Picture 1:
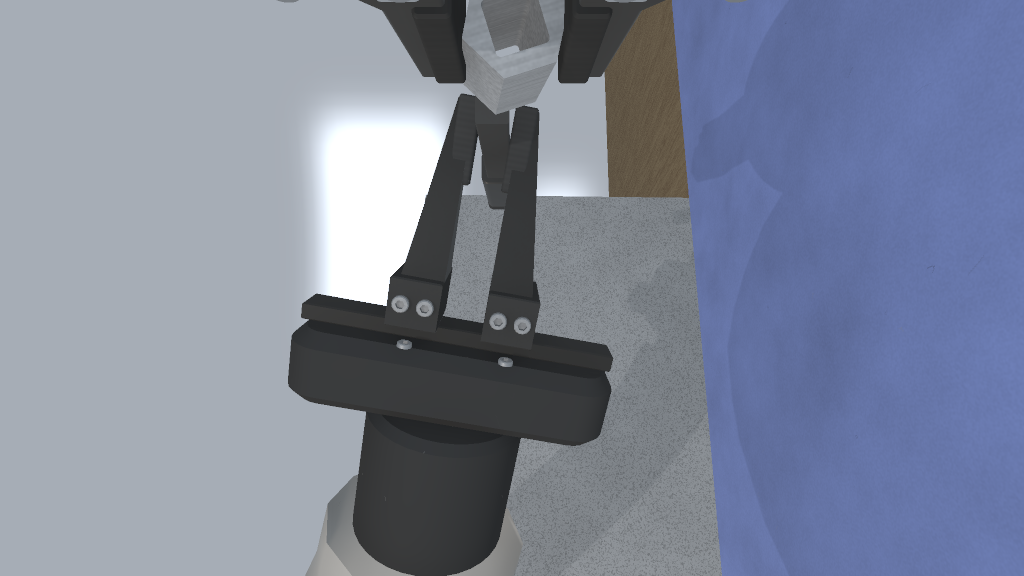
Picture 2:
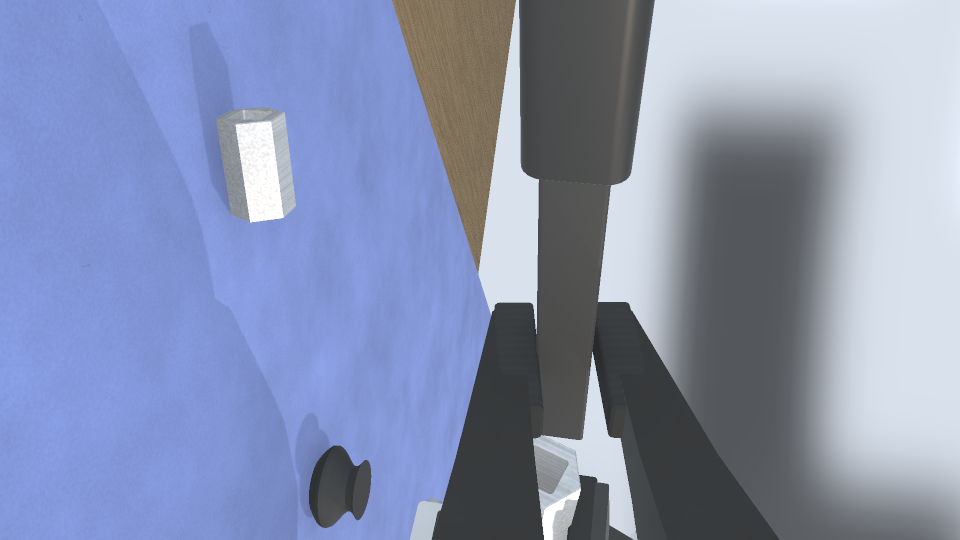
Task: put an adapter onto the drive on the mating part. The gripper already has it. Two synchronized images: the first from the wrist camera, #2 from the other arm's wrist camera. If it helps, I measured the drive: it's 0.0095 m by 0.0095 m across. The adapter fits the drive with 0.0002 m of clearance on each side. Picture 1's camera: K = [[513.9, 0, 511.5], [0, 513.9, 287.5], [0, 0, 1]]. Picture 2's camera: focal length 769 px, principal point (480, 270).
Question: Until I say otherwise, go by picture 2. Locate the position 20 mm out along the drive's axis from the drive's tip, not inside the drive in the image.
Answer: (558, 461)
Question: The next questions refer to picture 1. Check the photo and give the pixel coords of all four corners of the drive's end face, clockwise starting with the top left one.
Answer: (475, 89), (509, 89), (509, 123), (475, 123)
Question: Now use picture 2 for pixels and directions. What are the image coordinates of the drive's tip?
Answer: (561, 416)
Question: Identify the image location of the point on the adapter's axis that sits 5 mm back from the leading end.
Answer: (538, 480)
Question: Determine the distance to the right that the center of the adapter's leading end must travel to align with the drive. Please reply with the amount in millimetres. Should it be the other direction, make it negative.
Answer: +3.7
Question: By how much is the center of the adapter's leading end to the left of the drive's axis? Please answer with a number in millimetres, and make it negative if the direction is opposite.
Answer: +3.7
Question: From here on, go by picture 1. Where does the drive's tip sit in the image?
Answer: (492, 106)
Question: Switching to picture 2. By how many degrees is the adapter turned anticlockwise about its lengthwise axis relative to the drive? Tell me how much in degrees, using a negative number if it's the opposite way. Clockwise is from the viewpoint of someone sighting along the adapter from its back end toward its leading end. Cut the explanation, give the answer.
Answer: +18
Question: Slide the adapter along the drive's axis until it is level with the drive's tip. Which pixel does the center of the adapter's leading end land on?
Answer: (542, 415)
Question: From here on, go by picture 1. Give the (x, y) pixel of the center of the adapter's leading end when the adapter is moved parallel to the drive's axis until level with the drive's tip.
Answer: (505, 108)
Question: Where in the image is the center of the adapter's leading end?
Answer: (504, 72)
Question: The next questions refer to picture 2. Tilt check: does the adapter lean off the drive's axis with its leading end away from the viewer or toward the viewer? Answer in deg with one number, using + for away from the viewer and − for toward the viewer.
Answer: +7
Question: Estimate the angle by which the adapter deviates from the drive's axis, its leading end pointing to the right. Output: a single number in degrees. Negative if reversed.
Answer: +5
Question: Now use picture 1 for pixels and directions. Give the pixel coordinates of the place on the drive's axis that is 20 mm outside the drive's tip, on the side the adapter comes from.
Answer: (488, 77)
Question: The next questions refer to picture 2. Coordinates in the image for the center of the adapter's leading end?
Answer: (541, 468)
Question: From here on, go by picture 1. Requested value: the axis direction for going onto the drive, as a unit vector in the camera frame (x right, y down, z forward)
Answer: [0.00, 0.00, 1.00]
